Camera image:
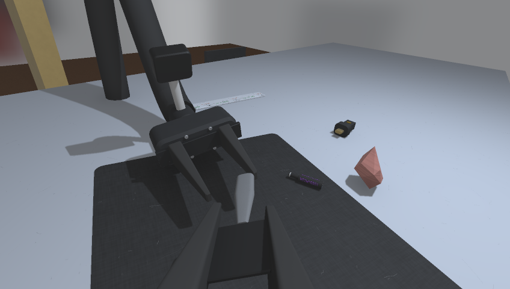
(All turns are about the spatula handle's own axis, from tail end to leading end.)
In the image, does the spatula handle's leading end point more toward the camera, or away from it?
away
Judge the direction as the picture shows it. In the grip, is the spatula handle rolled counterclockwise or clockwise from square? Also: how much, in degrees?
counterclockwise, 15°
